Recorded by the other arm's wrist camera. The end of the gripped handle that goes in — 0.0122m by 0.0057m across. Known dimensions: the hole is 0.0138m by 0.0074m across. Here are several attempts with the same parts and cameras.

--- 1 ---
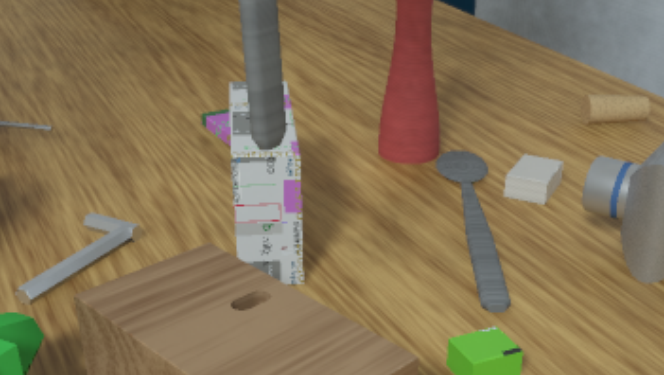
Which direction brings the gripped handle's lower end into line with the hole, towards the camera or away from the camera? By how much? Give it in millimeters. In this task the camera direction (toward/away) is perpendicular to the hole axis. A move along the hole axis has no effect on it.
Towards, 5.9 mm
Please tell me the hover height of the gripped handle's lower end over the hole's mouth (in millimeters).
48.3 mm

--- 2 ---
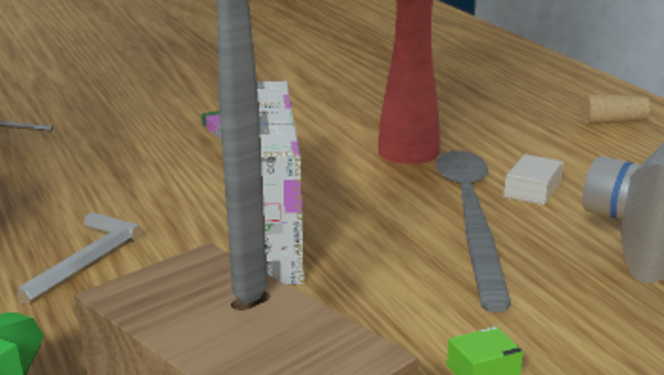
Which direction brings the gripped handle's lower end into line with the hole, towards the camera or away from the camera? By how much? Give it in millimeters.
0.0 mm
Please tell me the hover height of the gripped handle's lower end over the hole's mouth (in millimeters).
0.5 mm

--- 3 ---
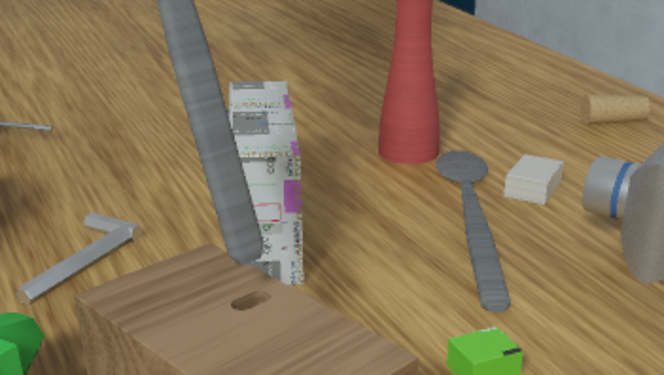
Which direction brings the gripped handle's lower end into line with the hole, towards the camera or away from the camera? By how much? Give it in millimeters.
Away, 0.5 mm
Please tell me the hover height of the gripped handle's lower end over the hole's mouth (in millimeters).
14.1 mm

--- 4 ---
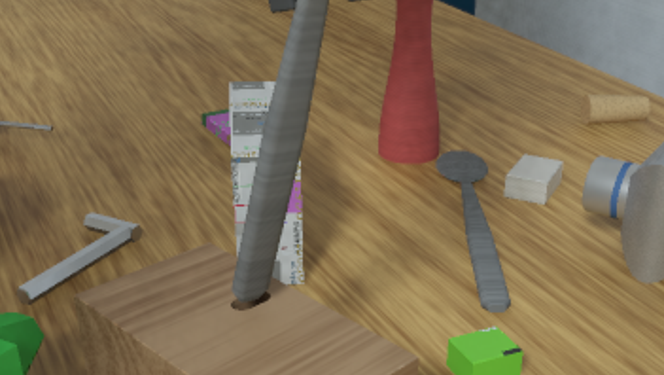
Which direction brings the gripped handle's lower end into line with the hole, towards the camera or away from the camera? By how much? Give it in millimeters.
Away, 2.5 mm
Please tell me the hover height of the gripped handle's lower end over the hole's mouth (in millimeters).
2.8 mm

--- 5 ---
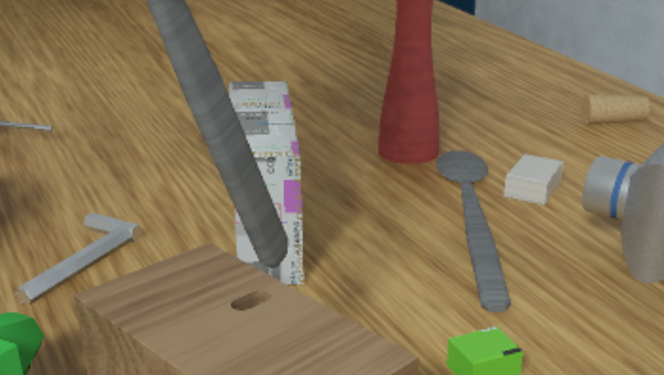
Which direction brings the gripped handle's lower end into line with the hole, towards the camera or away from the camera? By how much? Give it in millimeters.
Away, 4.5 mm
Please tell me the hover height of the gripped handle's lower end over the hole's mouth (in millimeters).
16.4 mm

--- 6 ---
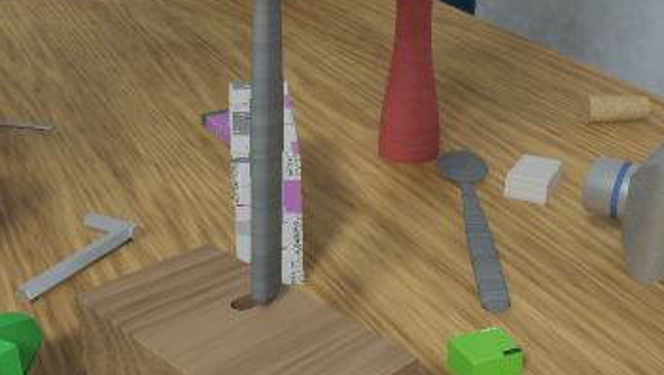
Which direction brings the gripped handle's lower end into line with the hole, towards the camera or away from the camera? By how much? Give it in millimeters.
Away, 3.1 mm
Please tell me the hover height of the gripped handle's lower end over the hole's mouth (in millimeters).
1.2 mm

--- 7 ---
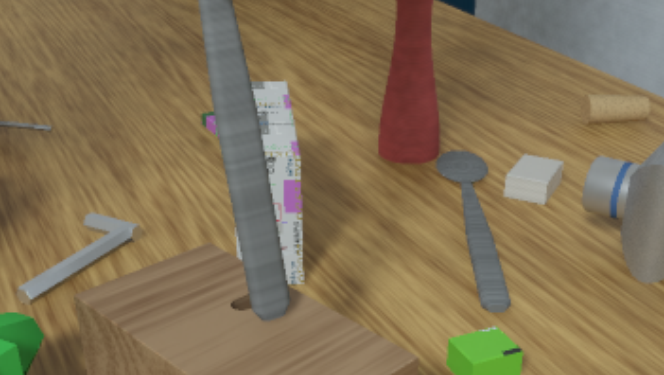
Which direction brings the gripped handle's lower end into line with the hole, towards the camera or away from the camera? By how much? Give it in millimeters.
Away, 11.4 mm
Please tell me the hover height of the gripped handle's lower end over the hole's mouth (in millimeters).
0.6 mm

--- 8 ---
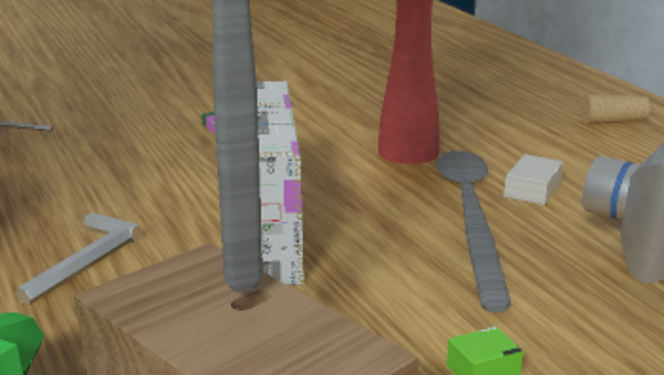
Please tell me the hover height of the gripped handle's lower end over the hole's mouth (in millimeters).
4.5 mm
